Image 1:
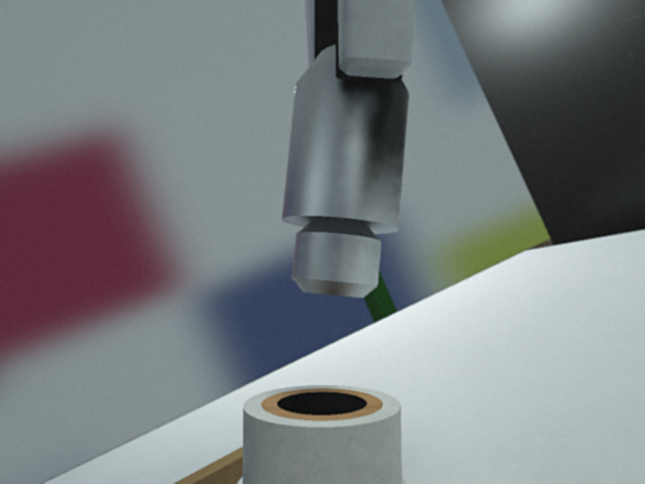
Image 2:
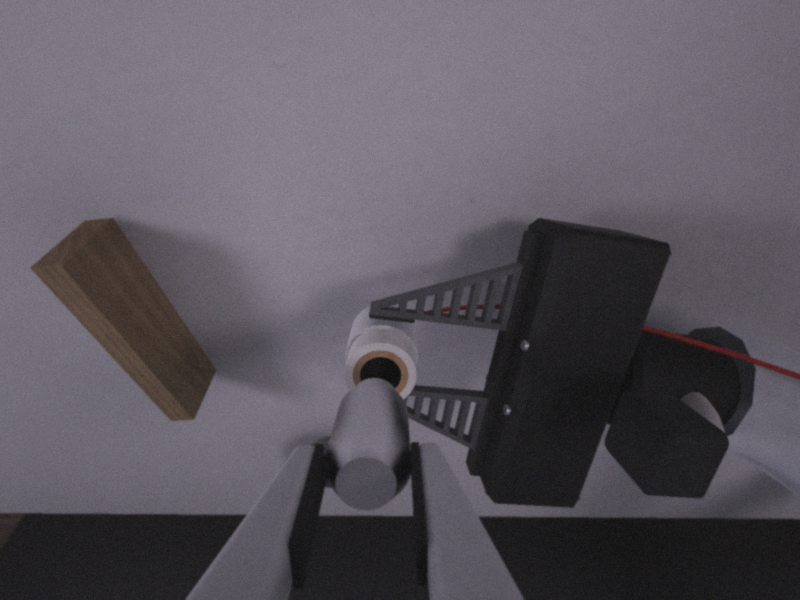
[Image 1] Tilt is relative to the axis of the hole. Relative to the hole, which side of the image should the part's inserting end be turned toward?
Right

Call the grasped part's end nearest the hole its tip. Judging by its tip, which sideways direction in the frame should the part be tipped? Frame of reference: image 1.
Right

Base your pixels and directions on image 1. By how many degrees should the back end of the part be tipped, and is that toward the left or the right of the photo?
6°, toward the left.

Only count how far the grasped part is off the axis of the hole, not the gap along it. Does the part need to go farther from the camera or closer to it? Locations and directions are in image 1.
Closer to the camera, by 2 mm.

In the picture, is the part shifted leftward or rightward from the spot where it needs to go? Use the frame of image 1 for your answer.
It's shifted rightward.

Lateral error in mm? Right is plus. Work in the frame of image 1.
2 mm
